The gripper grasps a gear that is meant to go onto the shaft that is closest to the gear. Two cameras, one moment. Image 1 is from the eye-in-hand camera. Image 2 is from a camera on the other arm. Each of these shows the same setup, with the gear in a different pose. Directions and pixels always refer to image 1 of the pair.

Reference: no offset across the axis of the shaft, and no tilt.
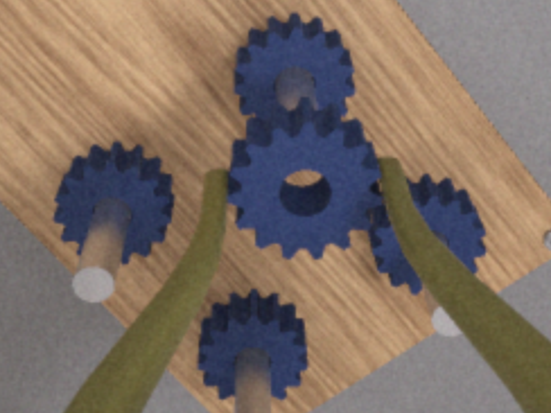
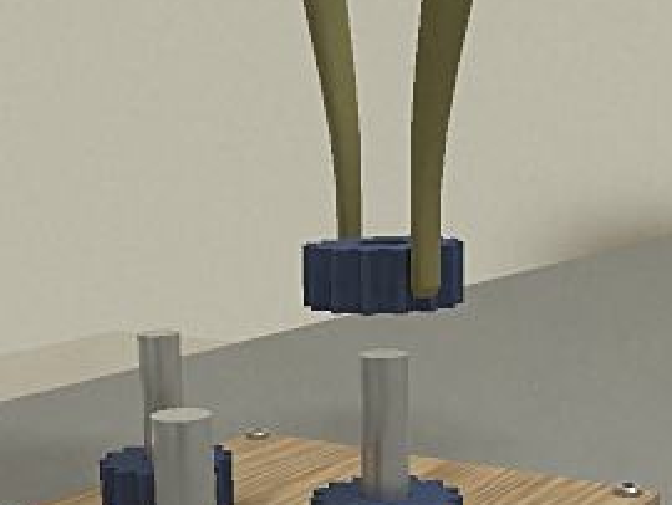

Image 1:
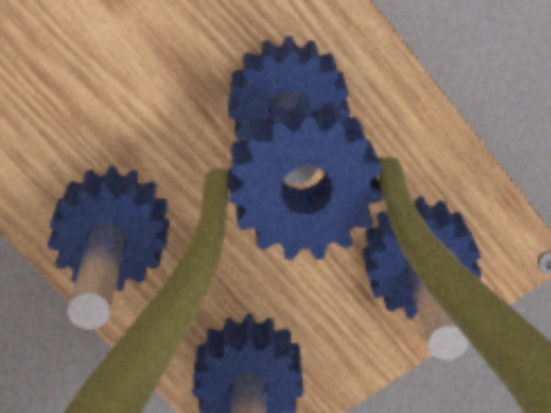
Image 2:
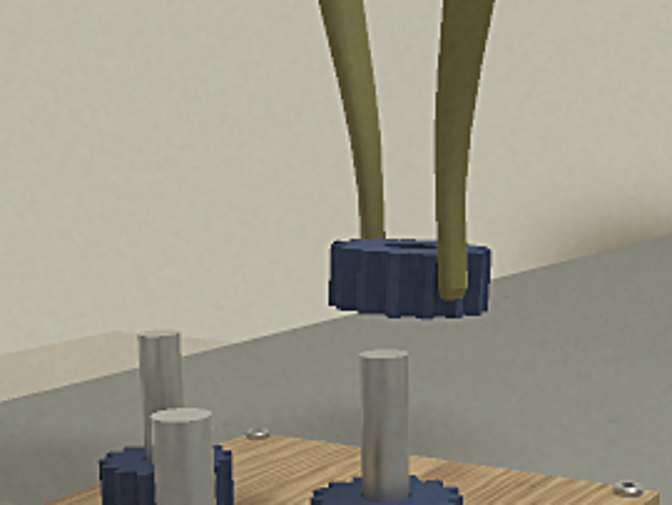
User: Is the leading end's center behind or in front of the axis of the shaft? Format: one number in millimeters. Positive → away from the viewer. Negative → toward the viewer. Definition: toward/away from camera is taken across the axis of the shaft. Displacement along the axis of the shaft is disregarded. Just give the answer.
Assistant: -5
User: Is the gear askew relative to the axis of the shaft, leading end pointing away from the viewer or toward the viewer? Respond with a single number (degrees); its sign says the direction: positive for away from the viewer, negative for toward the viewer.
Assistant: +3.2

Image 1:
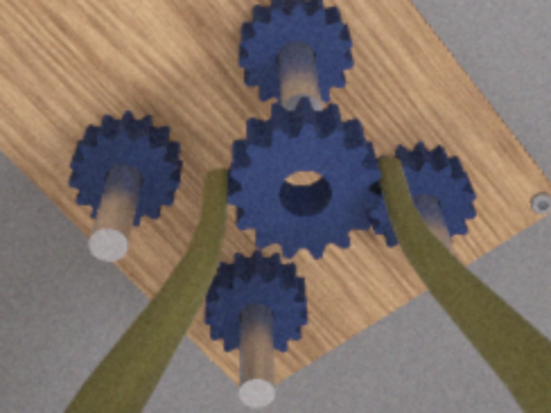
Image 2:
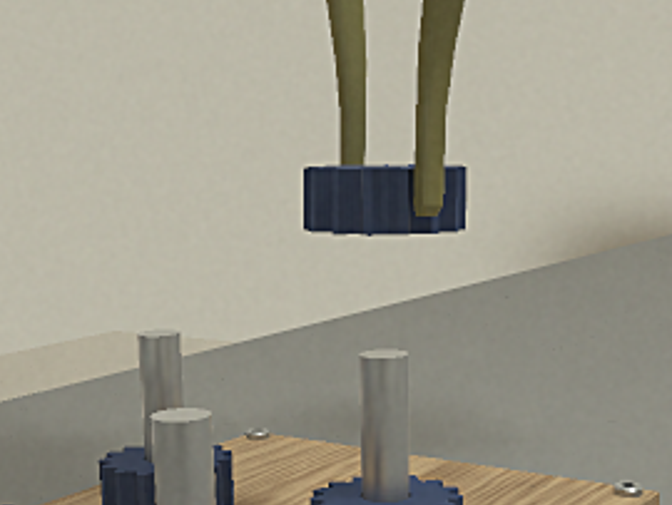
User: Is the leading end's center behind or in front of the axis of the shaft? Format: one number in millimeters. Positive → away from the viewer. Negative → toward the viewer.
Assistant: -1
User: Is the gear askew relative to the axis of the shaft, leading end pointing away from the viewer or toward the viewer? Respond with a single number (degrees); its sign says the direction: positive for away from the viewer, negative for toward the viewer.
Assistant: +1.3

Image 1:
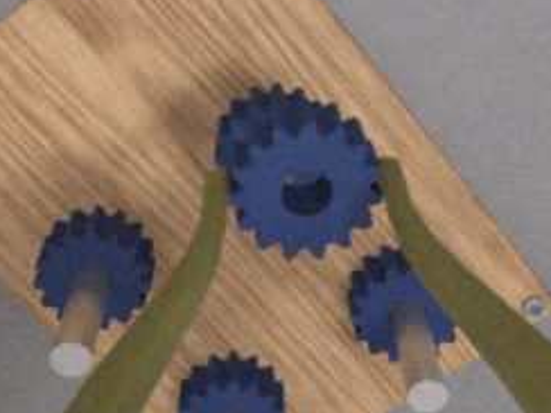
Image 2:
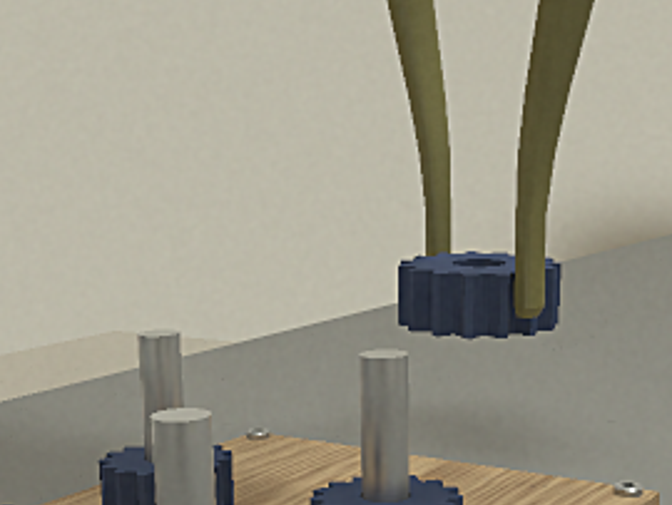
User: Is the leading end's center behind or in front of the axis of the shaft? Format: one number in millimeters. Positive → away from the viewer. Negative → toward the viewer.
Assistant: -18

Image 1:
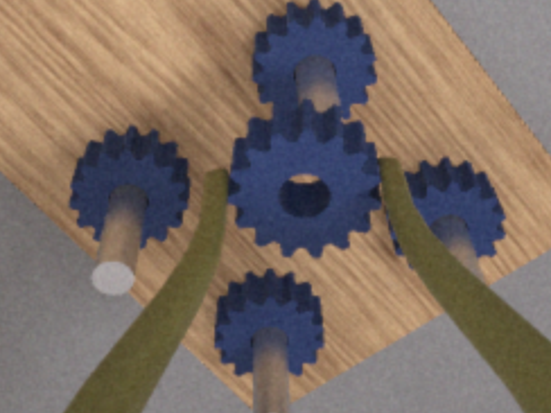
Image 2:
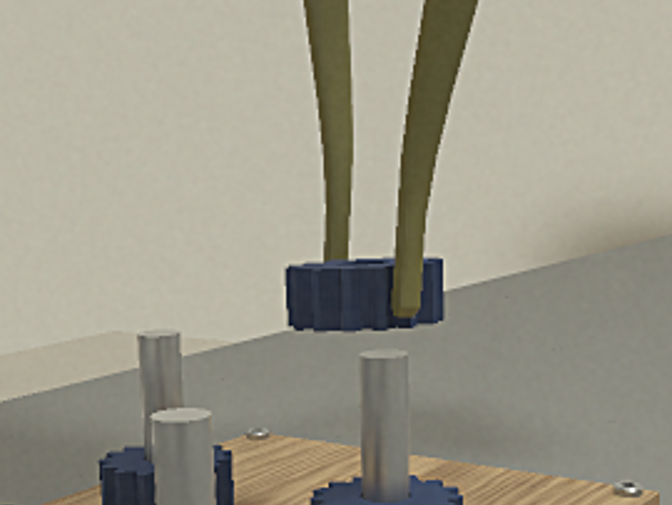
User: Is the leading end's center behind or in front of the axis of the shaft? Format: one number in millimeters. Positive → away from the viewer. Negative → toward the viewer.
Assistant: +2
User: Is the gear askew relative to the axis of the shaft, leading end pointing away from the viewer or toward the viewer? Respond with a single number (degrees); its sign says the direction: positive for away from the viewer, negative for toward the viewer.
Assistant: -0.1

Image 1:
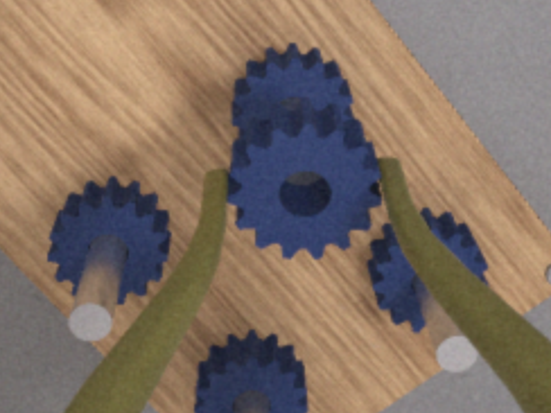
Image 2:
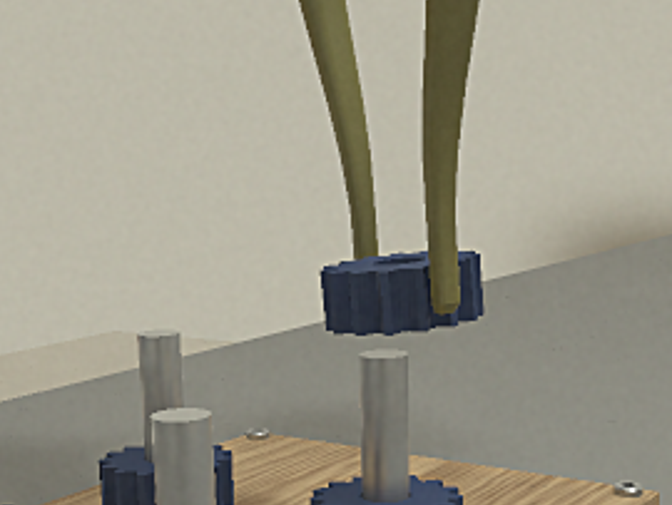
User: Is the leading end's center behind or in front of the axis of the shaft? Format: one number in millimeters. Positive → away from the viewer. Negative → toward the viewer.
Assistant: -5
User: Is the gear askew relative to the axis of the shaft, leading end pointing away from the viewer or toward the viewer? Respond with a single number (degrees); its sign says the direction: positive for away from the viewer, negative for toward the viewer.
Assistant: -4.0
